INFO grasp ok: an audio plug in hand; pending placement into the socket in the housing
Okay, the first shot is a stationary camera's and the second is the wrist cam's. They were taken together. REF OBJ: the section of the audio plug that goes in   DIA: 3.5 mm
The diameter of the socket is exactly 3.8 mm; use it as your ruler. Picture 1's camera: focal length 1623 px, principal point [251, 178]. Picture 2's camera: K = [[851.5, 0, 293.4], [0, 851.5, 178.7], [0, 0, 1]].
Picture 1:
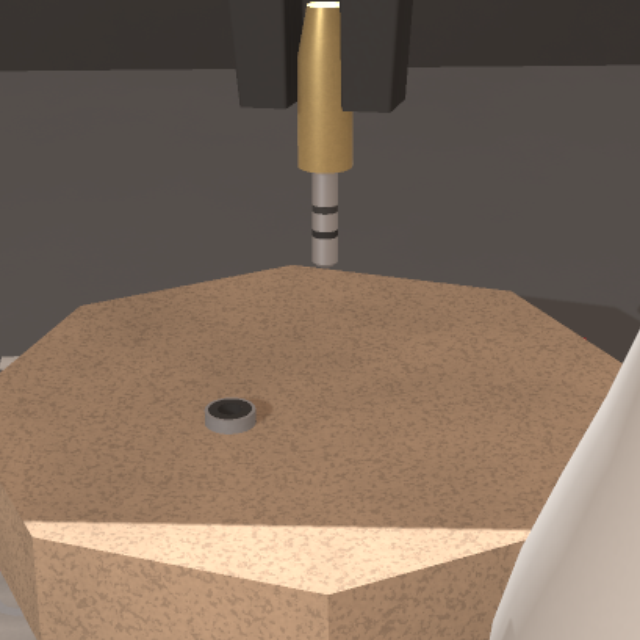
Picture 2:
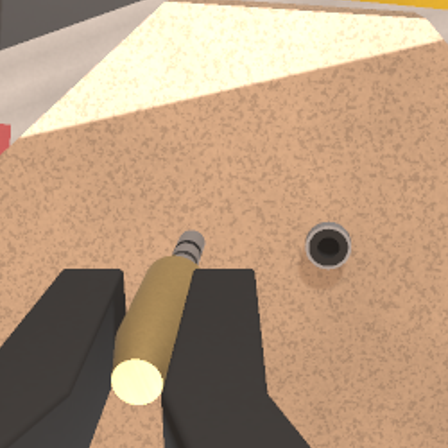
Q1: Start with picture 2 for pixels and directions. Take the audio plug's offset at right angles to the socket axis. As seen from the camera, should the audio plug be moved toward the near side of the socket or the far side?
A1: far

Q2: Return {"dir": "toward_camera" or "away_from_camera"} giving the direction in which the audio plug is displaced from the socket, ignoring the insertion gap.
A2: {"dir": "toward_camera"}

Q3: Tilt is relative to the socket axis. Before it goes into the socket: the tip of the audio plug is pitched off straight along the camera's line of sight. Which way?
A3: Toward the lens

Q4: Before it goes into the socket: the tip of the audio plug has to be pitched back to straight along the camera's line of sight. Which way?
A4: Away from the lens

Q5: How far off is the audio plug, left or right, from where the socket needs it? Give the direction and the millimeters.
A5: 20.1 mm left
